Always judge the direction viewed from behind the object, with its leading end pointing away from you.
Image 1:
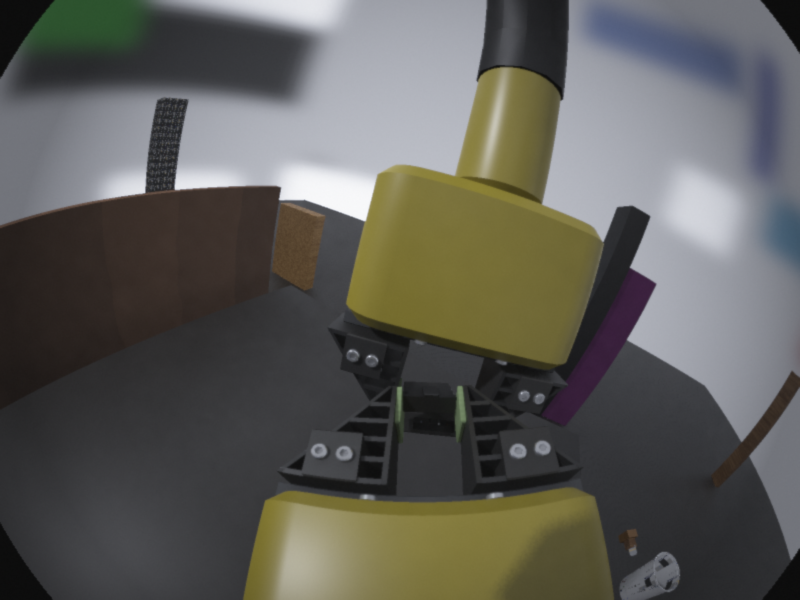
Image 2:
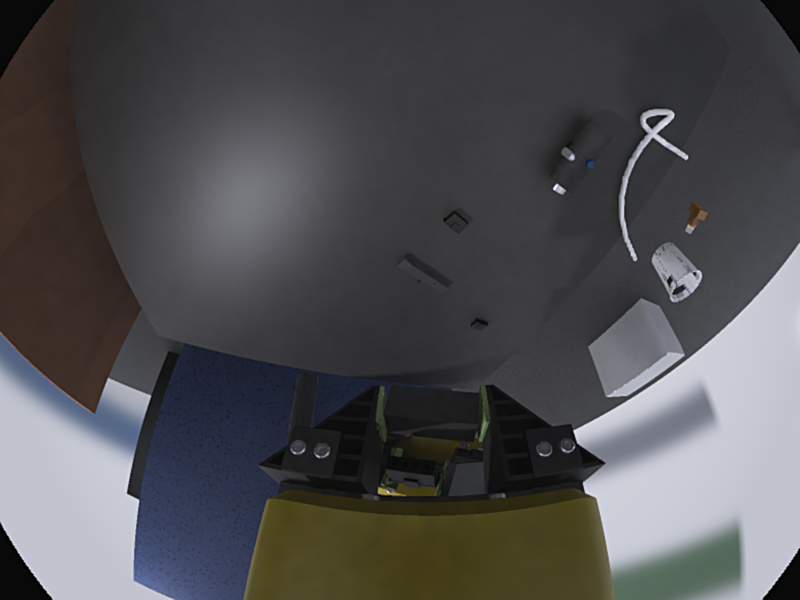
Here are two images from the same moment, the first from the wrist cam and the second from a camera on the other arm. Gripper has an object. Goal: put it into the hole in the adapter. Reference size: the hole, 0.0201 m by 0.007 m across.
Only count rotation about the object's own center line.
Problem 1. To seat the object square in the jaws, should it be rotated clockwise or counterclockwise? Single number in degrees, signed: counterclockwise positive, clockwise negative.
+6
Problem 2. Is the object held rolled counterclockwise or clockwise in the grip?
clockwise
